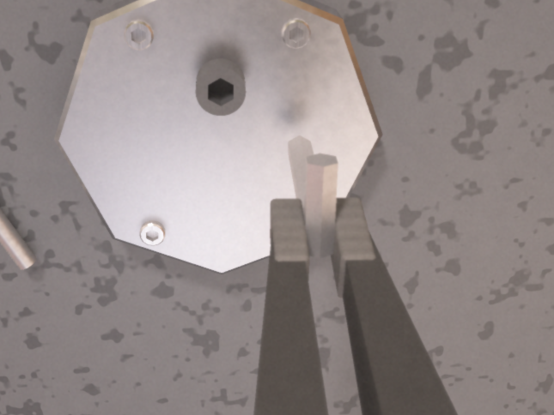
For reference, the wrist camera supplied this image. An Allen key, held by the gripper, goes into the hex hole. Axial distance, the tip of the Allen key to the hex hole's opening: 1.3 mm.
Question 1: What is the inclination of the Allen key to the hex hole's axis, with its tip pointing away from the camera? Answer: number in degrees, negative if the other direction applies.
1
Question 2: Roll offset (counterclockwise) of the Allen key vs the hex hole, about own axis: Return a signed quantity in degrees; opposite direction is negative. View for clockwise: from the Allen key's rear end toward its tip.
1
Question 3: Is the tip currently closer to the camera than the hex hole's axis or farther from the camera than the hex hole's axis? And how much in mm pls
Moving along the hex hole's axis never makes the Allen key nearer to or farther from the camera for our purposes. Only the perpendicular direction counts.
13 mm farther
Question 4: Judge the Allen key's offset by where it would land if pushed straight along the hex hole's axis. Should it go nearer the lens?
Yes
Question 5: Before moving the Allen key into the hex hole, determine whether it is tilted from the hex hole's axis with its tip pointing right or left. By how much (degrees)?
1° right
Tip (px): (299, 146)
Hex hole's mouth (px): (220, 92)
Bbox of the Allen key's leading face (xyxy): [287, 135, 310, 157]
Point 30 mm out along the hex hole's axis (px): (221, 155)
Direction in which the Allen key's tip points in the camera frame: [-0.01, -0.45, 0.89]
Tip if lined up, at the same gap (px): (220, 94)
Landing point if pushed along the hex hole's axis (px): (298, 143)
